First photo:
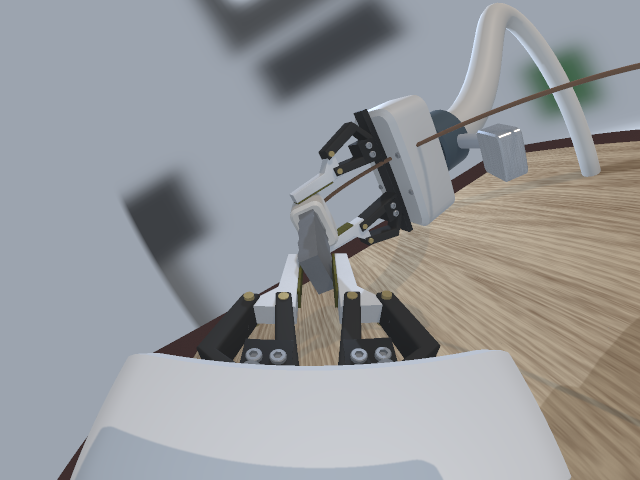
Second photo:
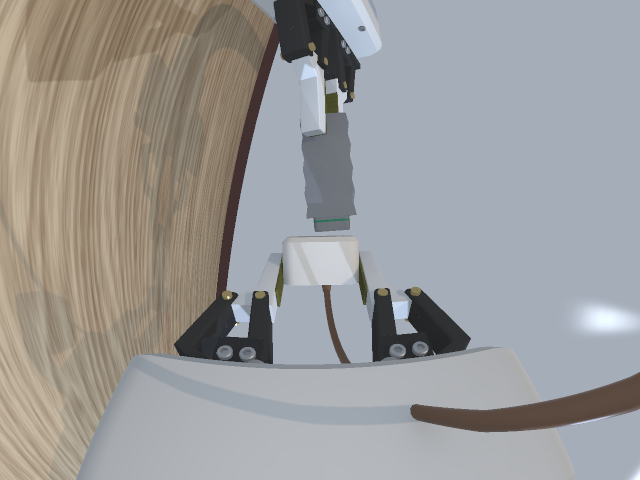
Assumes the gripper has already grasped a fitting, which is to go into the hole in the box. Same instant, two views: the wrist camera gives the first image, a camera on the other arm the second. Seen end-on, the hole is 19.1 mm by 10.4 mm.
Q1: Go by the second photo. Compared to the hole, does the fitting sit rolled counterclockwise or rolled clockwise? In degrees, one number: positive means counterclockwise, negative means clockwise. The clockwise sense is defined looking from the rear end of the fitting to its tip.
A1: -1
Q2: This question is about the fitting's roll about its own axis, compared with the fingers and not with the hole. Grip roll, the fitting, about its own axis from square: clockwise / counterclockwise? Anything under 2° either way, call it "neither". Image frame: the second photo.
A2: Counterclockwise
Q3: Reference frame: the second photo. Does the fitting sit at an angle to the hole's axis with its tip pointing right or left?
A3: Right
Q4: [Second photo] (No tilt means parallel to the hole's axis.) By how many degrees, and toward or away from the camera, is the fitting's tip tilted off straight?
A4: 2 degrees, away from the camera.
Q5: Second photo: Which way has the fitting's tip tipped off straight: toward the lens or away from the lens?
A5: Away from the lens, by 2°.
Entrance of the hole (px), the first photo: [315, 224]
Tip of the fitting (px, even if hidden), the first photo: [313, 222]
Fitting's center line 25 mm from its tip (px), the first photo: [314, 239]
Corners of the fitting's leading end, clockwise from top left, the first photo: [301, 215], [314, 209], [324, 229], [312, 234]
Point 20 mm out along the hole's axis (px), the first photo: [315, 237]
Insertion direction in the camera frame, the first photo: [-0.01, -0.46, 0.89]
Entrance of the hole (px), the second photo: [325, 236]
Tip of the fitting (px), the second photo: [332, 230]
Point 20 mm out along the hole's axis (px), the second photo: [325, 198]
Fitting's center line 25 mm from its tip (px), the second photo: [328, 183]
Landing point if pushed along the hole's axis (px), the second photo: [332, 236]
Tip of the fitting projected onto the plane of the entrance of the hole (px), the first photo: [313, 220]
